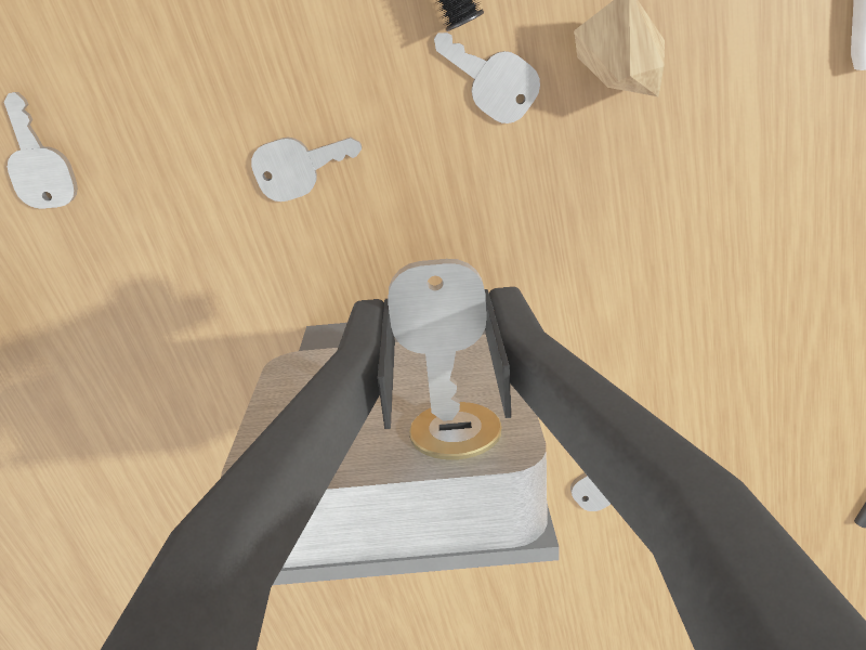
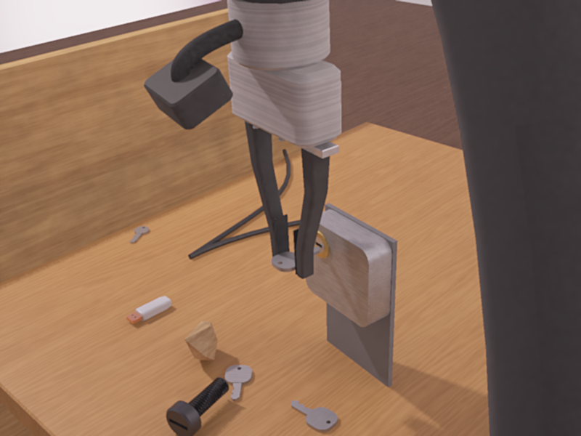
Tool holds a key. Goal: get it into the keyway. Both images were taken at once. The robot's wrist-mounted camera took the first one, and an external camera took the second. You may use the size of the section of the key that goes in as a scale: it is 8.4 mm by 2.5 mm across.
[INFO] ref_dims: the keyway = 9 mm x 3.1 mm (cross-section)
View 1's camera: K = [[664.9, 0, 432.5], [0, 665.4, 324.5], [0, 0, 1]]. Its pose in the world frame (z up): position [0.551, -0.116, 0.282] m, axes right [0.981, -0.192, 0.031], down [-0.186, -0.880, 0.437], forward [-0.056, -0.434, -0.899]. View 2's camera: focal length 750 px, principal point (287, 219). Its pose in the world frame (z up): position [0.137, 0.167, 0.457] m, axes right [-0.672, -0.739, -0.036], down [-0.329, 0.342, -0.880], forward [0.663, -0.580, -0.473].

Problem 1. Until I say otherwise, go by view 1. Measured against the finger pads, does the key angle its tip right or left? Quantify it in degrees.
0°
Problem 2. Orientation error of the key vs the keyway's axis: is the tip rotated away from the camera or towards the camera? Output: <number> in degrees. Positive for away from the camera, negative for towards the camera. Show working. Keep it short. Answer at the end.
If it were straight, the key would be seen about 56° from end-on
It's seen about 56° from end-on
Its rear end leans 56 - 56 = 0°
=> 0
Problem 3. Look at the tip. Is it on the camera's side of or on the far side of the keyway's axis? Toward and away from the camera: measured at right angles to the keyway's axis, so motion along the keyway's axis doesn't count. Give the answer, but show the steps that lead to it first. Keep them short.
View 1: tip at (447, 417), keyway at (455, 426)
View 2: tip at (319, 248), keyway at (318, 244)
Let g be the gap along the axis, d the offset away from view 1's camera, and s the offset to the right in view 1
s ≈ -1.9 mm
In view 1 it looks 2.5 mm out along the axis: 0.82 g + 0.57 d = 2.5
In view 2 it looks 3.1 mm across the axis (down is positive): 0.8 d - 0.6 s = 3.1
Solving: g = 1.3 mm, d = 2.4 mm
=> far side
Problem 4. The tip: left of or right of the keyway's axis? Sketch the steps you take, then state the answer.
Tip at (447, 417), keyway at (455, 426)
Gap along the axis ≈ 1.3 mm
Pushed straight in, it lands at (447, 421)
Its miss has a component of 6.9 px left
Scale that way ≈ 3.61 px/mm
Offset = 6.9 / 3.61 = 1.9 mm
=> left
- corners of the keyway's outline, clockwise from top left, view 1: (438, 424), (471, 421), (471, 428), (439, 431)
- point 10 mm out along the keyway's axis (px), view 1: (452, 395)
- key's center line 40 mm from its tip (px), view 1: (435, 285)
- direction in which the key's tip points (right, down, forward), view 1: [0.09, 0.90, 0.44]
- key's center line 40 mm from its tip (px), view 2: (281, 264)
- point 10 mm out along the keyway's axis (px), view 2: (309, 248)
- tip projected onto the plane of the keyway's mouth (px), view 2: (320, 248)
